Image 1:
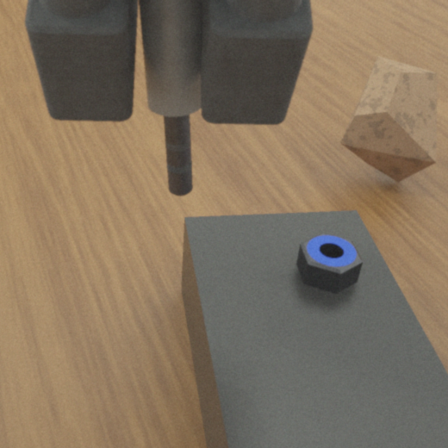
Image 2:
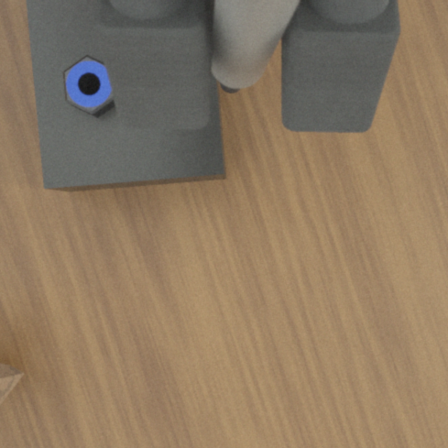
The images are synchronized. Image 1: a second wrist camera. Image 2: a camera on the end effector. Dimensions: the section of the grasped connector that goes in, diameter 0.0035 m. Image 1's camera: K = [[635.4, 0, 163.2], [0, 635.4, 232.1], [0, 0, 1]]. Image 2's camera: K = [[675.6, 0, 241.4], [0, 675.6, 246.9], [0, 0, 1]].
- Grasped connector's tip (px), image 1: (180, 191)
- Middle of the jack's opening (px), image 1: (331, 250)
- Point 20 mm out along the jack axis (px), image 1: (358, 134)
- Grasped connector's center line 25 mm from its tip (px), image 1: (171, 19)
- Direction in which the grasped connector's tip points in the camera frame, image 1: [0.06, 0.78, 0.62]
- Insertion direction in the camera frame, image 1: [-0.02, 0.79, 0.61]
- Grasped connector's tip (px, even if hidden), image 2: (231, 82)
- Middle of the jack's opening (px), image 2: (89, 84)
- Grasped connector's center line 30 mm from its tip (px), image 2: (248, 22)
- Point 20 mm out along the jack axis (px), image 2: (54, 55)
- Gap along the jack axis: 10 mm
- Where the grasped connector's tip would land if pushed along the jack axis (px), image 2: (232, 93)
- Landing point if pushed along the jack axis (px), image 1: (178, 243)
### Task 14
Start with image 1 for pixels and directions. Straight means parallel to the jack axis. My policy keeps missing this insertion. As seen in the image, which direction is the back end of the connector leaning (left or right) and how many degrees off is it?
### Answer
Left, 4 degrees
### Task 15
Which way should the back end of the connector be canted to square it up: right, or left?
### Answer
It should be canted right.
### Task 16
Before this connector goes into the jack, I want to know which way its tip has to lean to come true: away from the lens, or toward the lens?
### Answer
Toward the lens
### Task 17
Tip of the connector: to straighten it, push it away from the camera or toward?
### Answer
Toward
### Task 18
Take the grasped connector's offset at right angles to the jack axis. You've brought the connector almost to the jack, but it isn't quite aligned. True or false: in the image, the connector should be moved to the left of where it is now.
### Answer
False
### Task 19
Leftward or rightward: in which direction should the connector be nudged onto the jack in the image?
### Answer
Rightward
